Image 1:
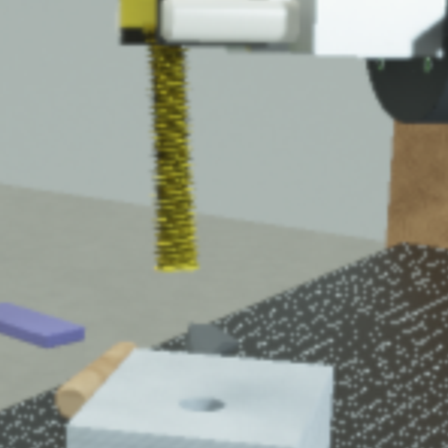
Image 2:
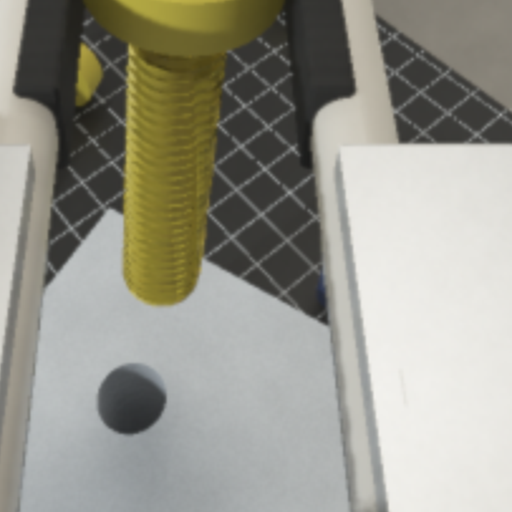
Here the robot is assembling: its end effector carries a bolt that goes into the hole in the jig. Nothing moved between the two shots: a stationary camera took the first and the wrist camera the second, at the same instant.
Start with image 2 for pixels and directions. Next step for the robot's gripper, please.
Swing the bolt's top 9° left, pivoting on its leading end. Move the bolt 13 mm left and 2 mm closer to the camera. Then push it straight in.
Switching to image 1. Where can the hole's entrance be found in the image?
x=201, y=404
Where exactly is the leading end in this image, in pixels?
x=177, y=269
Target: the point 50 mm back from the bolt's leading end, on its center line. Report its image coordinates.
x=170, y=119
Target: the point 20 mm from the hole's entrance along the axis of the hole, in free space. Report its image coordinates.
x=203, y=348
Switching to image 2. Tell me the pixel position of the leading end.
x=161, y=272
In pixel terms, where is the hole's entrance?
x=131, y=397
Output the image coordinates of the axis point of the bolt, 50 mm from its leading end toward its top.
x=172, y=115
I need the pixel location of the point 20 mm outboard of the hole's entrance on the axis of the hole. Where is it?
x=118, y=358
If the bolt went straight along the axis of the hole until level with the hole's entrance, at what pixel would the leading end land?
x=184, y=371
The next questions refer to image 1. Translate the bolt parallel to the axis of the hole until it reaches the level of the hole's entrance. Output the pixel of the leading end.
x=173, y=395
